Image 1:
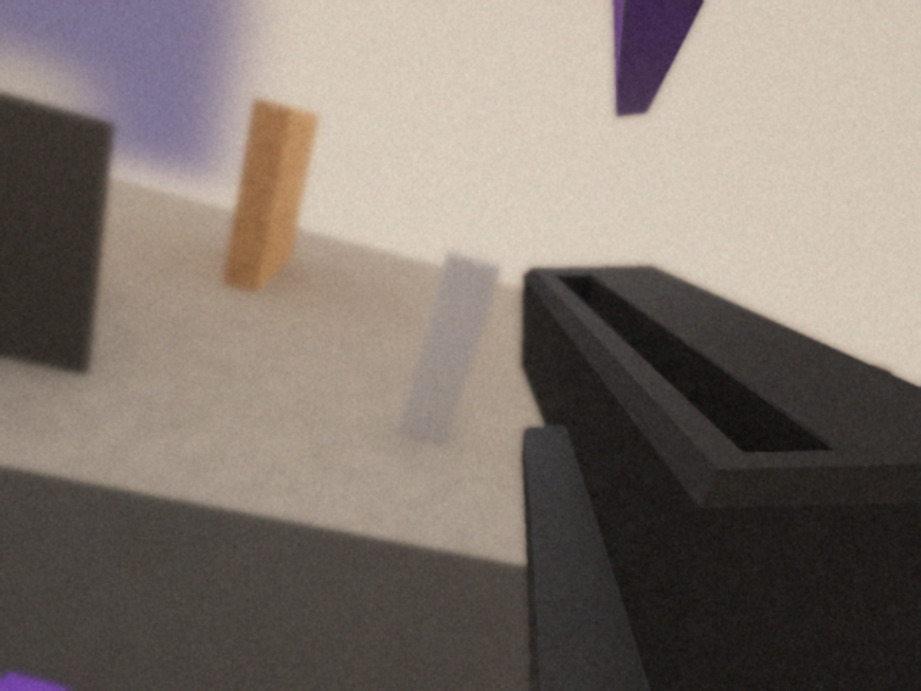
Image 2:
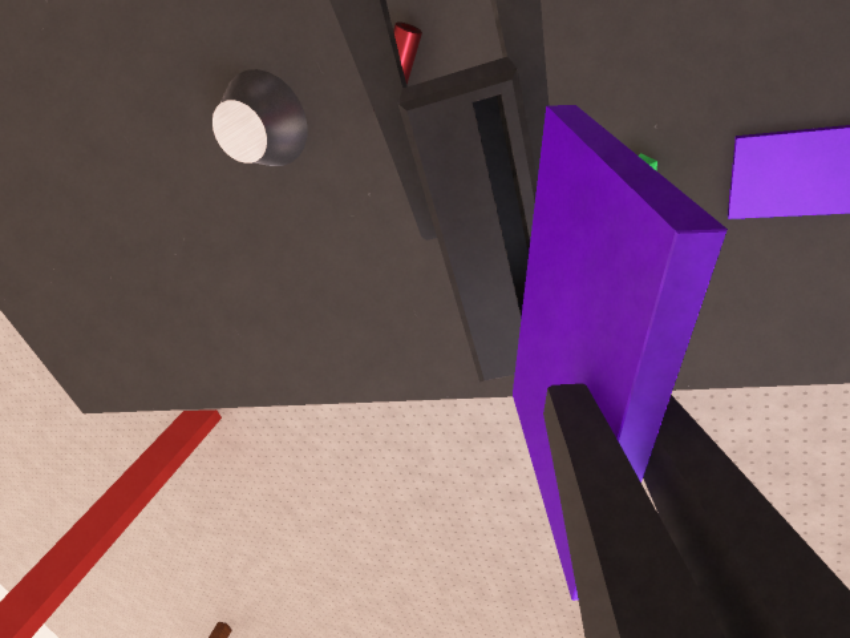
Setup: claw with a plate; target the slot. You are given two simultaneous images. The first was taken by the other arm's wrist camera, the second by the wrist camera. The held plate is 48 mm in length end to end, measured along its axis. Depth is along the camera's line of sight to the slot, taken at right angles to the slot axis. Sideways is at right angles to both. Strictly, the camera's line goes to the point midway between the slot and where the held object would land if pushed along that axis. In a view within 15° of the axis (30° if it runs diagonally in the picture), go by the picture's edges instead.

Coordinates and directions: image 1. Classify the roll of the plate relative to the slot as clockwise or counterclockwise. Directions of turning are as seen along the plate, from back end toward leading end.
Clockwise
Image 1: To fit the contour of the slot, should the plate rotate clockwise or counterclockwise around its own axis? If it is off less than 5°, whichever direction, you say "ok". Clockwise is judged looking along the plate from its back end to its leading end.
Counterclockwise
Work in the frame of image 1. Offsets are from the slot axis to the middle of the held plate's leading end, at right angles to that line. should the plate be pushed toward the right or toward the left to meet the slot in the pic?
toward the right
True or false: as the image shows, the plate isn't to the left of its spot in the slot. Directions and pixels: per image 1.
False
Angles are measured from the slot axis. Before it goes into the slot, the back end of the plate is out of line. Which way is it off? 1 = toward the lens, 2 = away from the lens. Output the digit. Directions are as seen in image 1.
2
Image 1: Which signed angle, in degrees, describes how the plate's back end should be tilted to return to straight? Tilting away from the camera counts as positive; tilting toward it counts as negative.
-2°
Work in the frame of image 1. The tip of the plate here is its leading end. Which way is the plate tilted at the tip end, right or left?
Right
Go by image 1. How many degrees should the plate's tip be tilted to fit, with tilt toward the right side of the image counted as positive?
-5°
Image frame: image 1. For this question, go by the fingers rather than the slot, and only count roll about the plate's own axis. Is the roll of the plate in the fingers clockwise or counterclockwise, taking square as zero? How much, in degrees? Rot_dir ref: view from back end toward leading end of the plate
0°
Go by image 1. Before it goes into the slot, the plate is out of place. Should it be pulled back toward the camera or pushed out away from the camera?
Pushed out
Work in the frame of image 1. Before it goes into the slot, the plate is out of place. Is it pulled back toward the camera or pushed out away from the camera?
Pulled back
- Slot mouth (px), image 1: [633, 323]
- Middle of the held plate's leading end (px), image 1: [643, 79]
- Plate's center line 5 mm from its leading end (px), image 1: [642, 26]
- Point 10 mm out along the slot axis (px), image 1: [639, 240]
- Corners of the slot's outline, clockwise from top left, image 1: [556, 275], [591, 274], [836, 448], [744, 451]
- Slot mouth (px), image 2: [515, 234]
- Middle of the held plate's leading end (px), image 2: [538, 273]
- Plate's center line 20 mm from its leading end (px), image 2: [566, 333]
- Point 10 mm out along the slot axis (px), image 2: [521, 252]
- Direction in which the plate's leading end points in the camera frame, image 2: [-0.06, -0.56, 0.83]
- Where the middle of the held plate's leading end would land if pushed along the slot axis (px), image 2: [520, 221]
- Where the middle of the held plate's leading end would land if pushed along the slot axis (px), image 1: [626, 330]
